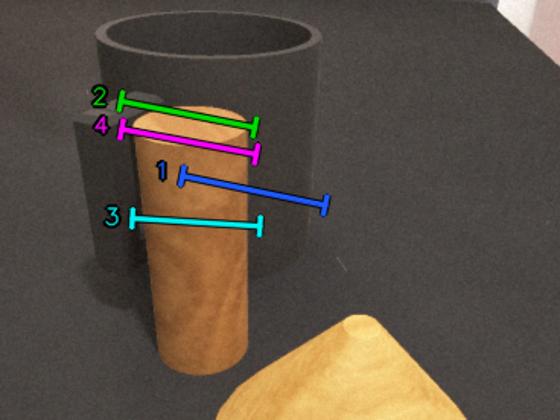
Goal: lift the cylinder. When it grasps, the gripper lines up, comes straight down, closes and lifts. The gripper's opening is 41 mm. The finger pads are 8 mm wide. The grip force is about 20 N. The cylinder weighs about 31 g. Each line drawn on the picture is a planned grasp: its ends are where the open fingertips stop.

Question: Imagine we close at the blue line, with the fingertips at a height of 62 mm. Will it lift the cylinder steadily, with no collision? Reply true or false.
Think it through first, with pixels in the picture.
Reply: Open fingertips: (182, 175) and (325, 205)
Way in: a finger hits the cylinder at (172, 131).
Answer: false
